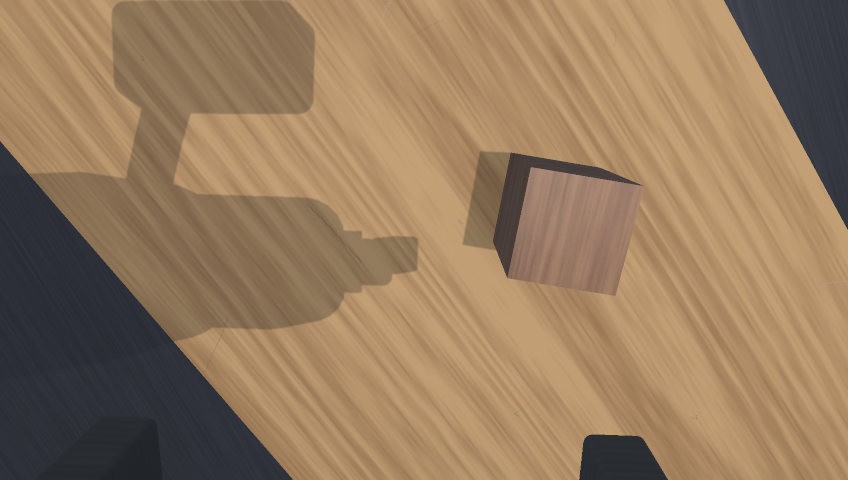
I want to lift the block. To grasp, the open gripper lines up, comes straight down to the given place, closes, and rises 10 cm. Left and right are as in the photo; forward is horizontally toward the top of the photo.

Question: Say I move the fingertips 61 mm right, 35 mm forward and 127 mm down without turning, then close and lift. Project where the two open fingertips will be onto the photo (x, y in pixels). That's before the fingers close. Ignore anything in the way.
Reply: [468, 169] and [664, 175]

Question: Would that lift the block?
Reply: Yes.
